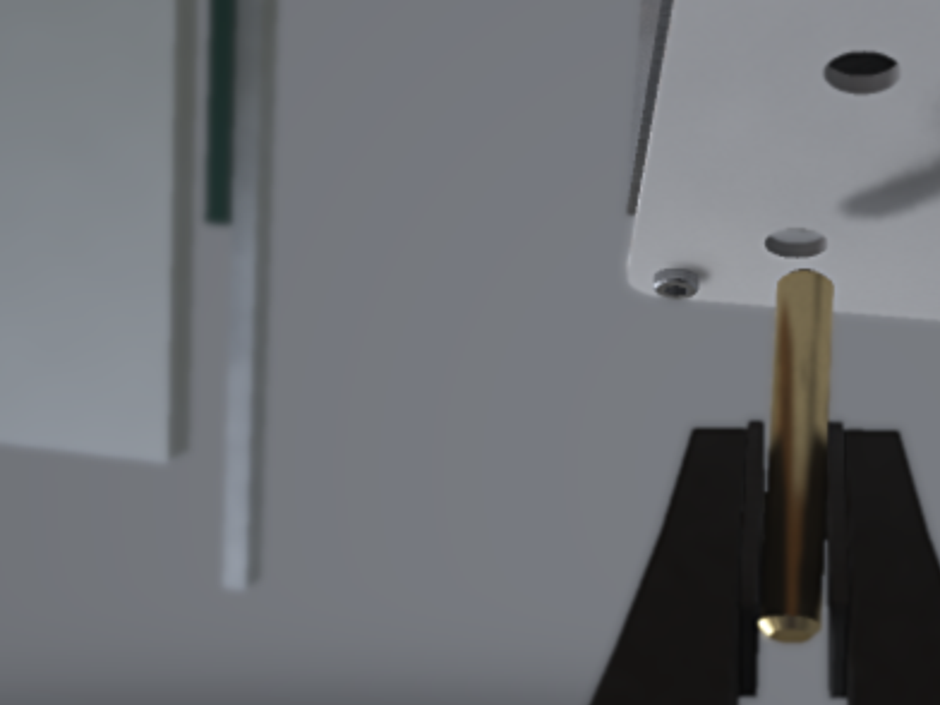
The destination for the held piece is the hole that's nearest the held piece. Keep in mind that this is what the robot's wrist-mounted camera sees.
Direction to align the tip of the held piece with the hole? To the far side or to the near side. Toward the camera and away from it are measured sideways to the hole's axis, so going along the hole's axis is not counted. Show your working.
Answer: Tip at (805, 279), hole at (796, 243)
Gap along the axis ≈ 5.9 mm
Pushed straight in, it lands at (806, 228)
Its miss has a component of 15.9 px to the near side
Scale that way ≈ 4.36 px/mm
Offset = 15.9 / 4.36 = 3.6 mm
Answer: Far side

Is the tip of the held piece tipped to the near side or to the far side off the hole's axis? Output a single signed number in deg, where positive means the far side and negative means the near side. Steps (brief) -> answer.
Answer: If it were straight, the held piece would be seen about 64° from end-on
It's seen about 57° from end-on
Its tail end leans 64 - 57 = 7° to the near side, so its tip points to the far side
Answer: 7
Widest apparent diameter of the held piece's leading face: 39 px
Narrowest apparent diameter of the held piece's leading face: 21 px
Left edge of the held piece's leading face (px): (786, 278)
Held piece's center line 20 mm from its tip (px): (798, 451)
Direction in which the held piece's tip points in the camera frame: [0.04, -0.90, 0.44]
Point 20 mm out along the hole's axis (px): (794, 418)
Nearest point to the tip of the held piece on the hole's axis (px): (795, 294)
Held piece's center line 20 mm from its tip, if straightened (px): (804, 460)
